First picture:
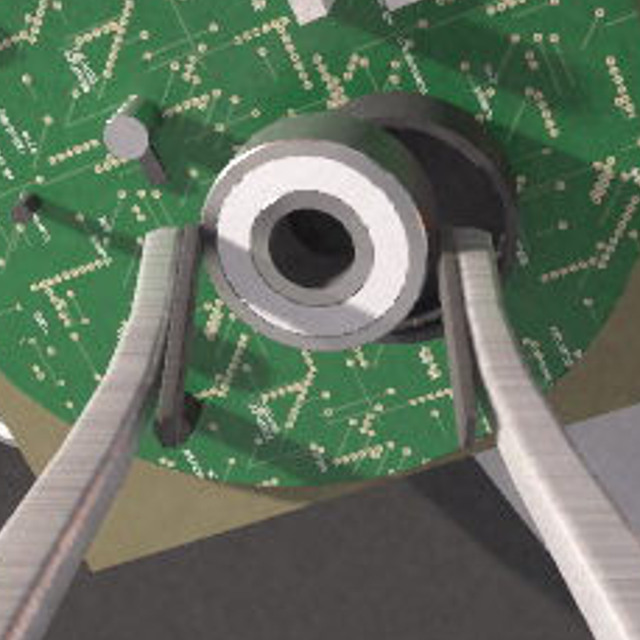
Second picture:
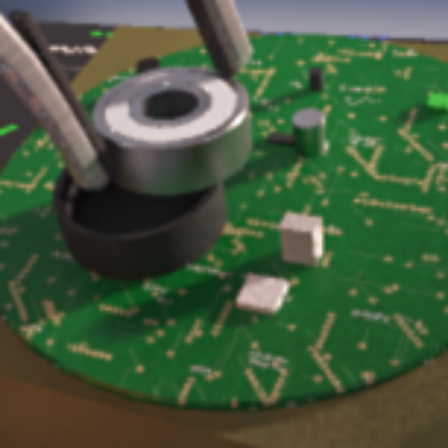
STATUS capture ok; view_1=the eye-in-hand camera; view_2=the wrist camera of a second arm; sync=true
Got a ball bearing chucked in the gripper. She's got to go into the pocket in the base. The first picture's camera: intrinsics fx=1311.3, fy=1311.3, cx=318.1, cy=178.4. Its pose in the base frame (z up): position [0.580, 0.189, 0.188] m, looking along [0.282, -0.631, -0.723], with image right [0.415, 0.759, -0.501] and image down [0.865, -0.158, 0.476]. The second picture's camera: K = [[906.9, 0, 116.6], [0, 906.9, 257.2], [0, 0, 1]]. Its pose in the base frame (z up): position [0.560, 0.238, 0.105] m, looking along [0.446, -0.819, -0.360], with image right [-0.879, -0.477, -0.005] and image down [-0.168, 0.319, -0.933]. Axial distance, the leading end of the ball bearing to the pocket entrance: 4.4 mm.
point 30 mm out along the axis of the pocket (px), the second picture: (103, 55)
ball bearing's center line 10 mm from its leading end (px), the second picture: (169, 107)
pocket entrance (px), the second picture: (135, 180)
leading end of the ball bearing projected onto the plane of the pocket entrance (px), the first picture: (332, 205)
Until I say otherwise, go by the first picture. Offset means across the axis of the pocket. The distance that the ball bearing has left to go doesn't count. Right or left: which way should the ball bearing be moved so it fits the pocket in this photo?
right
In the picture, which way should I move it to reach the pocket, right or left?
right
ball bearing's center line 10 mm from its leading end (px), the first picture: (312, 247)
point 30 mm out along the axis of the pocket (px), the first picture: (372, 335)
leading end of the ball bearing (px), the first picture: (328, 217)
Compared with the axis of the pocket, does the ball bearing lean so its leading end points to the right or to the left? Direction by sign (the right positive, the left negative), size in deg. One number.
+4.7
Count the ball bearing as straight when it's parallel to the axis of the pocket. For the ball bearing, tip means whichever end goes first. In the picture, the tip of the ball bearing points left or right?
right
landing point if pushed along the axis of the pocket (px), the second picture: (178, 166)
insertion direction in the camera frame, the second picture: [0.20, 0.71, 0.67]
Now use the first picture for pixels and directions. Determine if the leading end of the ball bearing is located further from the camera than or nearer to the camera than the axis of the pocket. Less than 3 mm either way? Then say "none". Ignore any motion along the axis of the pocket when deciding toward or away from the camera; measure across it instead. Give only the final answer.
none
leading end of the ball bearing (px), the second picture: (175, 149)
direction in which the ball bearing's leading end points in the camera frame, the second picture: [0.14, 0.76, 0.63]
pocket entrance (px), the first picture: (393, 234)
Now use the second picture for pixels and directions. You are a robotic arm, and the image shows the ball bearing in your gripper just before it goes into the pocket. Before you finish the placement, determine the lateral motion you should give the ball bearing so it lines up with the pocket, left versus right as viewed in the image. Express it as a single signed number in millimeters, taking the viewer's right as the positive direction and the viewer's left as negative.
-9.4 mm
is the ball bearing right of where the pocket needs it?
yes
